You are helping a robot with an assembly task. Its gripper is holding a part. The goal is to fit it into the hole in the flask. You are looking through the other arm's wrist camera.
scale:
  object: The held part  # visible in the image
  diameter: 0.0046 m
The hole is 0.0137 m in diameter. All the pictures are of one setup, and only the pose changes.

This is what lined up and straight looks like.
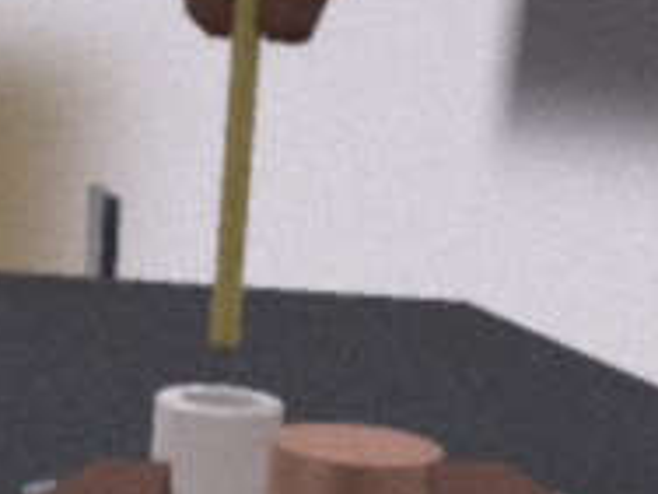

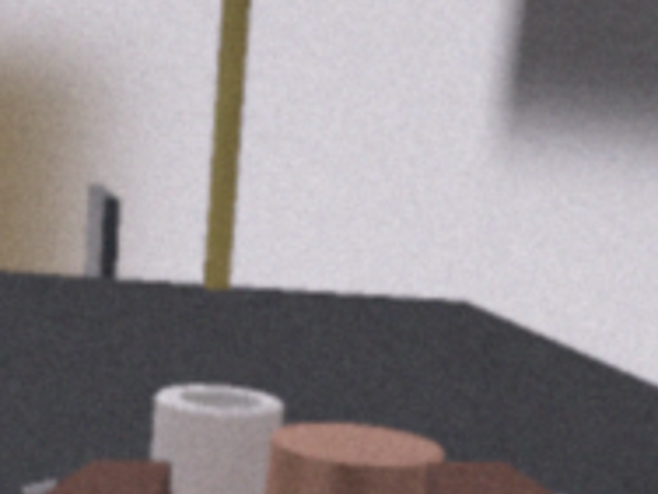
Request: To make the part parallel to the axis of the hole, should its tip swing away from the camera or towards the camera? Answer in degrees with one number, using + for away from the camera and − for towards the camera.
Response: 0
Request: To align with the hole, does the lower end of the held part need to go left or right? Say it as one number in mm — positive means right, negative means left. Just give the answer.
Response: 2
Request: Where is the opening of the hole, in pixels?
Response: [219, 398]
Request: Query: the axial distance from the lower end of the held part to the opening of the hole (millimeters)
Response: 17

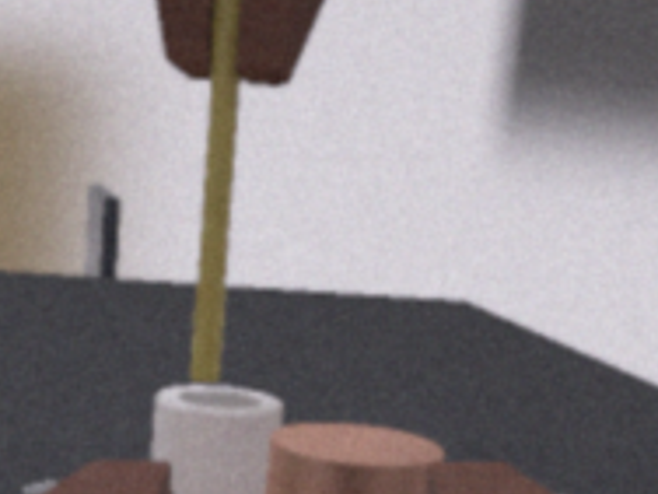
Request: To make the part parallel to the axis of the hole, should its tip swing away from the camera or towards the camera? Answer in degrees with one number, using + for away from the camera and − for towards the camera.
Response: 0
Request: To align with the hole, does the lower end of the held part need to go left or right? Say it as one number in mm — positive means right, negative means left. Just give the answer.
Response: 3
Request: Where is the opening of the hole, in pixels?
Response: [219, 398]
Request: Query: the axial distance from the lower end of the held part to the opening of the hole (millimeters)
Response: 3

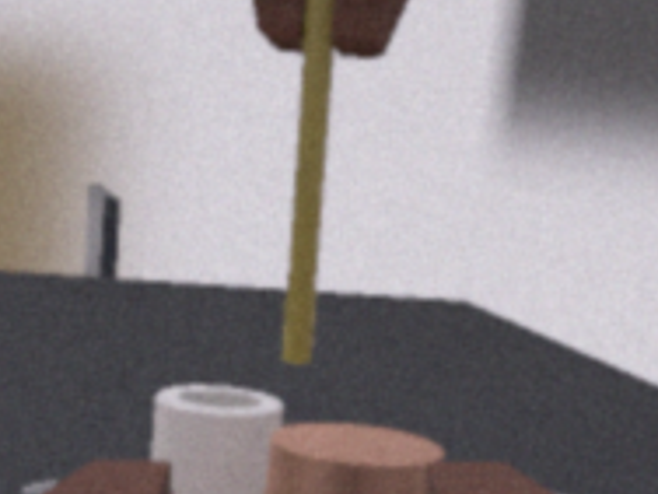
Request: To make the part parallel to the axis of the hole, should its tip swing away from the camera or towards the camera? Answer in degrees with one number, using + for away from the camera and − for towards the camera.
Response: -6
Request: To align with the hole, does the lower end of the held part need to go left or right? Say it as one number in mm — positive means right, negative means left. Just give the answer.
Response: -12
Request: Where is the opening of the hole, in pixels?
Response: [219, 398]
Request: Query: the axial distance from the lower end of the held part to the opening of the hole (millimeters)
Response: 8

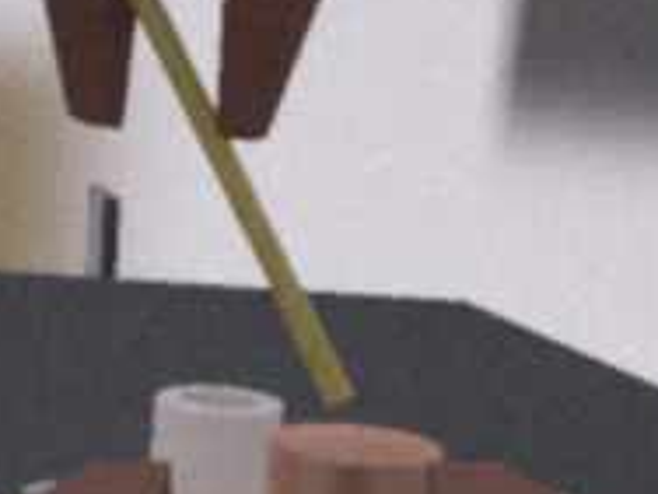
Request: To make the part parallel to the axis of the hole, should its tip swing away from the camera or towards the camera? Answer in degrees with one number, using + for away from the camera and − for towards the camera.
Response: 9
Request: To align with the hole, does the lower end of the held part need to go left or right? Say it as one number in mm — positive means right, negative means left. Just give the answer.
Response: -20
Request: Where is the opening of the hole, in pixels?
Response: [219, 398]
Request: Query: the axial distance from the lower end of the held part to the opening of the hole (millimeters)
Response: 1

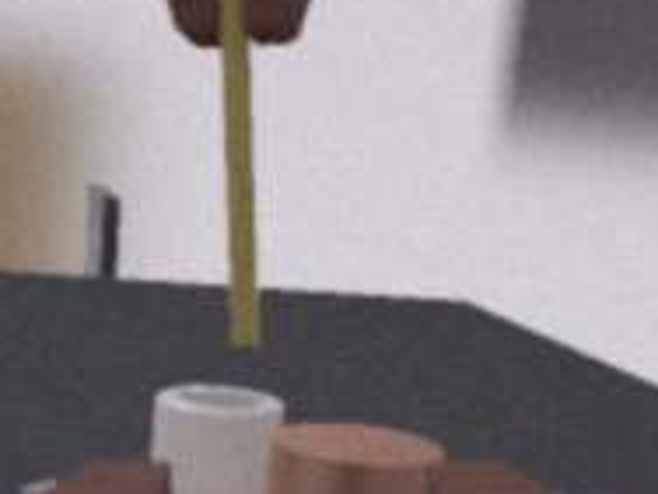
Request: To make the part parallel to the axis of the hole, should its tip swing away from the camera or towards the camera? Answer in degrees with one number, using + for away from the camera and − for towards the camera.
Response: 2
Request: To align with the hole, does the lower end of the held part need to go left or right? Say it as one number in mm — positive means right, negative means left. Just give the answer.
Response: -3
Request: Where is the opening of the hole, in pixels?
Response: [219, 398]
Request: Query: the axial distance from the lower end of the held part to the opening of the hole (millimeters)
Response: 9
